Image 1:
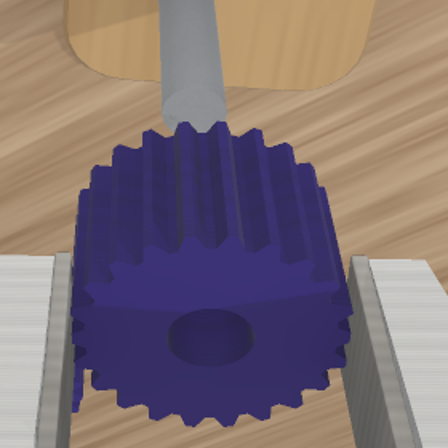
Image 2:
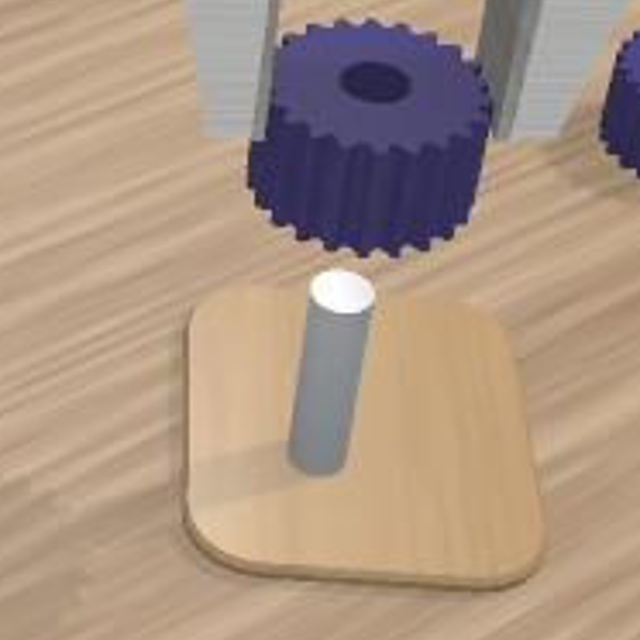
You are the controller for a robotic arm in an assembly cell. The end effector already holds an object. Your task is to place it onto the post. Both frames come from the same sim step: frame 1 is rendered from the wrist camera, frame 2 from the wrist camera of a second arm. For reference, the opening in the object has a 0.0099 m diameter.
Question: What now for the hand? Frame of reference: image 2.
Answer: It's lined up and straight, so guide it straight on.
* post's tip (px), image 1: x=194, y=113
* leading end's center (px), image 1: x=201, y=217
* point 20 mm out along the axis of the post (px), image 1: x=201, y=218
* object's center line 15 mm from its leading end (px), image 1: x=209, y=317
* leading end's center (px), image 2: x=359, y=185
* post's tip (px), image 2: x=342, y=291
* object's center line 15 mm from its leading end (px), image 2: x=372, y=98
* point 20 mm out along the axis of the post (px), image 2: x=359, y=185
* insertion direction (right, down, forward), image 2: [-0.02, 0.79, 0.61]
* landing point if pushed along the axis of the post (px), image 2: x=342, y=290
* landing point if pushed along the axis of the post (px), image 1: x=194, y=112
